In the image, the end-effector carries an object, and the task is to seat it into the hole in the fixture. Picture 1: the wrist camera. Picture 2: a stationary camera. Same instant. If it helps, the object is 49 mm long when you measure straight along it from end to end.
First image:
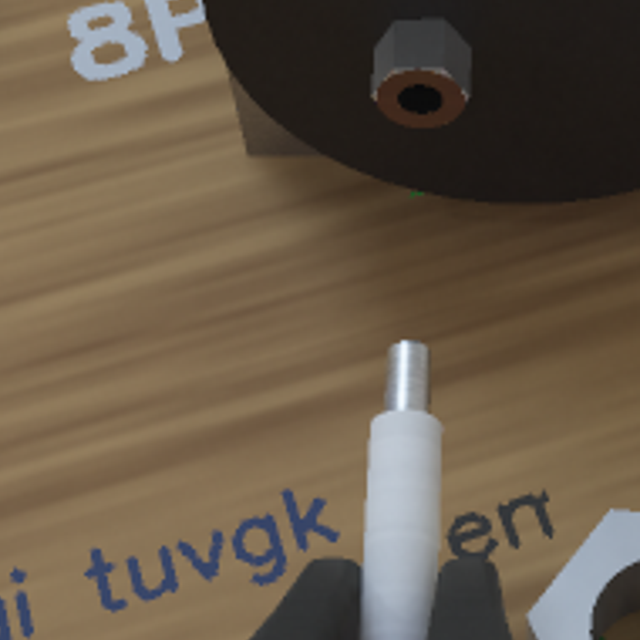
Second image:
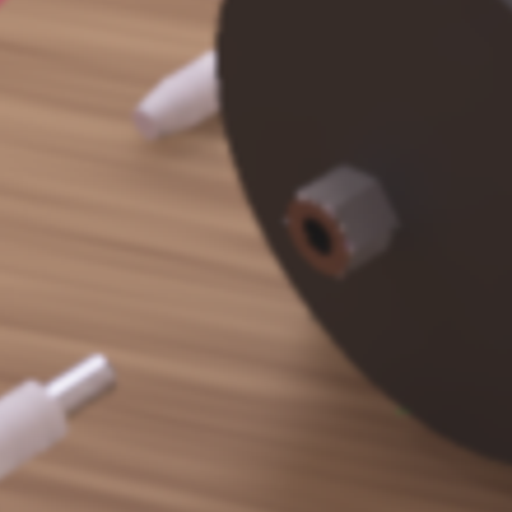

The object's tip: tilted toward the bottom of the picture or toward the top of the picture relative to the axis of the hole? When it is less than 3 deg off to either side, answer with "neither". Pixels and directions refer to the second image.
neither
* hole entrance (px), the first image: (420, 99)
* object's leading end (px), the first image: (409, 348)
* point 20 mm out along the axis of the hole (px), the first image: (414, 219)
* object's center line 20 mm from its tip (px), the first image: (403, 495)
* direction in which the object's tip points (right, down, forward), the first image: [-0.01, -0.85, 0.53]
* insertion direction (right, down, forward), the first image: [0.00, -0.85, 0.53]
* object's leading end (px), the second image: (106, 370)
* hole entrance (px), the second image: (318, 236)
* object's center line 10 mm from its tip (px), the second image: (50, 407)
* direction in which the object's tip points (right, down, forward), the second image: [0.62, -0.47, 0.62]
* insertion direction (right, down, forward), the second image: [0.63, -0.46, 0.62]
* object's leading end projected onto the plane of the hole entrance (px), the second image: (318, 237)
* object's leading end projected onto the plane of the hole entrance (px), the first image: (421, 100)
